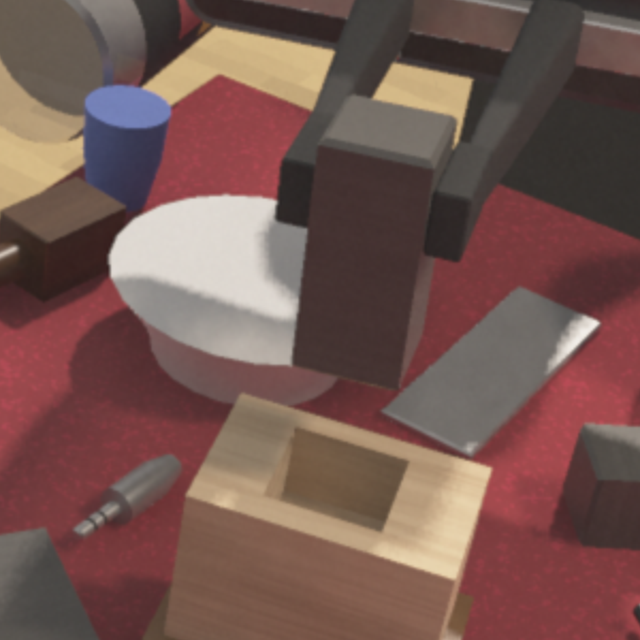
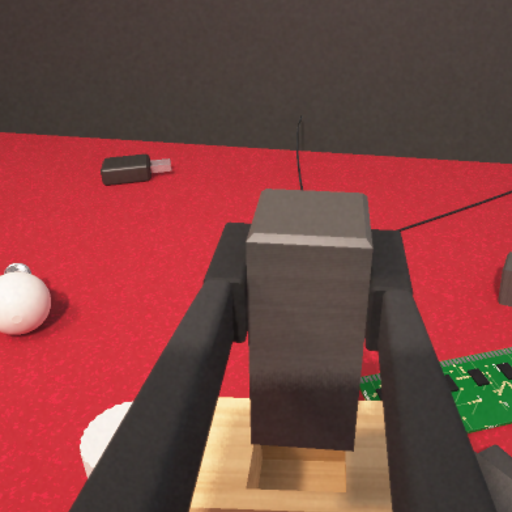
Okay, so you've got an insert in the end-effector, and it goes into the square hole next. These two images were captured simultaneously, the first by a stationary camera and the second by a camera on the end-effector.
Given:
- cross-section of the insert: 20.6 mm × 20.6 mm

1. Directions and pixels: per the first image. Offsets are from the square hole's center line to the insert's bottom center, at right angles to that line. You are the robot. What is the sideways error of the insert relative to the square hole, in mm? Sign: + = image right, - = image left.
-1.4 mm

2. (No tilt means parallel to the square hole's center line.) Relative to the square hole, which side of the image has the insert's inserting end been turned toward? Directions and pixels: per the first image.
Right

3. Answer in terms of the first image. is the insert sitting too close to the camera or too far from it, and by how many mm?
too far from the camera, 10.2 mm
